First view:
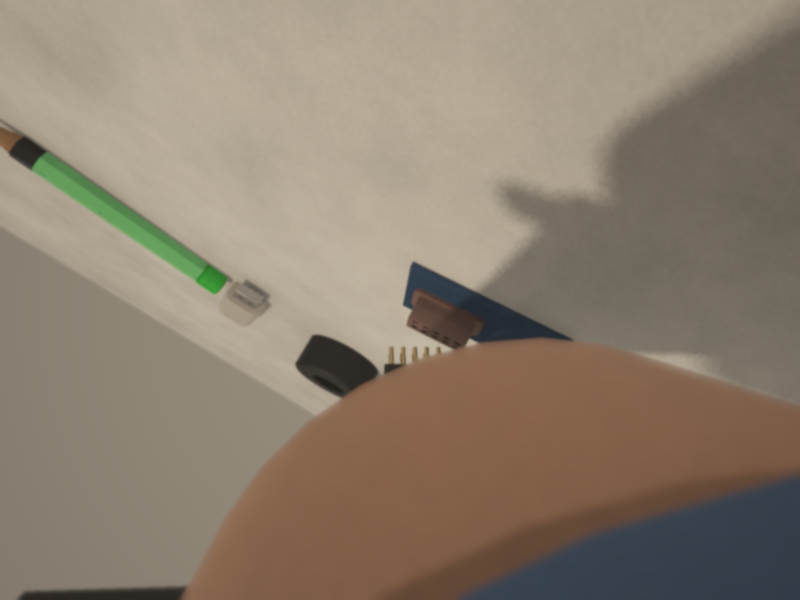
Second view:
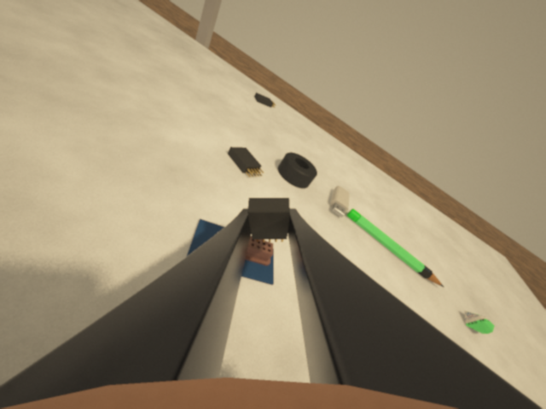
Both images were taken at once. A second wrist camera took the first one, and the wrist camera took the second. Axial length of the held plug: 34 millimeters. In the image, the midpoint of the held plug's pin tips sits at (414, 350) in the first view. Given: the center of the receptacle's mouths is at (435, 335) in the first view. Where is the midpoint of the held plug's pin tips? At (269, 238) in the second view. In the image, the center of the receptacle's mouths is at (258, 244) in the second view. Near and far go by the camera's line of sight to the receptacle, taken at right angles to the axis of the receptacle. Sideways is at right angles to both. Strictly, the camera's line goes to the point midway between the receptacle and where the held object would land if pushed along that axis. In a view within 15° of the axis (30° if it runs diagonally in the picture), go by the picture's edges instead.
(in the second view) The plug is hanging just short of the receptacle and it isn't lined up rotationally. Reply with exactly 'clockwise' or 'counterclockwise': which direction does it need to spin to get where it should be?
clockwise
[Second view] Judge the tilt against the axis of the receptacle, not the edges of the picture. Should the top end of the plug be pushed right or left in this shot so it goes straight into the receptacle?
Right.
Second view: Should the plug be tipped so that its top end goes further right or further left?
right
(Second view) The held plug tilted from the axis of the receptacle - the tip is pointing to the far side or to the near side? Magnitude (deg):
far side, 27°
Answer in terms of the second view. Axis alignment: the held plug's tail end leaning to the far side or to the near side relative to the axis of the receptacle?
near side
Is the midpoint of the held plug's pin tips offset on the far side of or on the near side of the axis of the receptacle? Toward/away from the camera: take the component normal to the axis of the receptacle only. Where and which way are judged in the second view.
far side
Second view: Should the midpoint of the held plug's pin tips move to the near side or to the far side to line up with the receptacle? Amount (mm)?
near side, 1.6 mm
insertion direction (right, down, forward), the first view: [0.44, -0.82, 0.36]
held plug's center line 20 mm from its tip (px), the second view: (269, 220)
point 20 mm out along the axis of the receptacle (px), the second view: (274, 222)
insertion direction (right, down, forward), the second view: [-0.46, 0.68, 0.57]
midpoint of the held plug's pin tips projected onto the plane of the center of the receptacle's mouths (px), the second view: (264, 245)
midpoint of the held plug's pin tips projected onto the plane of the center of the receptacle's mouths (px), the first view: (425, 330)
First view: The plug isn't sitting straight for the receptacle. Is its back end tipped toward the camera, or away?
Toward
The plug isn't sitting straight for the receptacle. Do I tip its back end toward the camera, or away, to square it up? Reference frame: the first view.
Away
